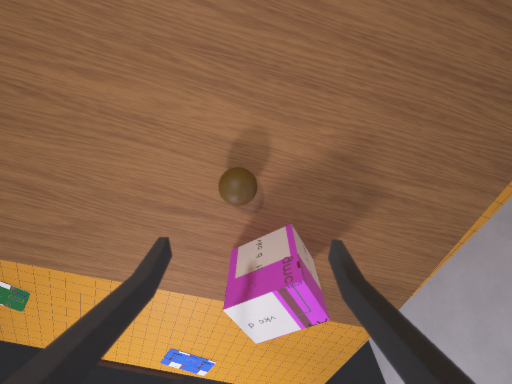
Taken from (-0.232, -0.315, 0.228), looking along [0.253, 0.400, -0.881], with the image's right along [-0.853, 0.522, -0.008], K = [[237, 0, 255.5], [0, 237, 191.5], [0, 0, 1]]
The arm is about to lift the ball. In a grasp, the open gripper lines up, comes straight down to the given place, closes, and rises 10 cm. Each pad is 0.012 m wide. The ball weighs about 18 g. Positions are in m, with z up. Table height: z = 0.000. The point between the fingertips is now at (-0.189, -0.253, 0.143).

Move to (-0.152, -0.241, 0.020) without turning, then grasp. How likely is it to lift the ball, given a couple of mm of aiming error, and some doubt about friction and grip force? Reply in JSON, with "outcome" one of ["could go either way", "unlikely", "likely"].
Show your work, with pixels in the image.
Open fingertips: (191, 185) and (266, 186)
Their height above the table: 0.020 m
Way in: clear.
The fingers overlap it by 0.019 m from their tips.
Width at the pads: 0.037 m
Once gripped, the pads press on it head-on.
Weight: about 18 g
Center of mass: (238, 186), 0.001 m horizontally from the middle of where it's gripped
The pads can hold that.
Answer: {"outcome": "likely"}
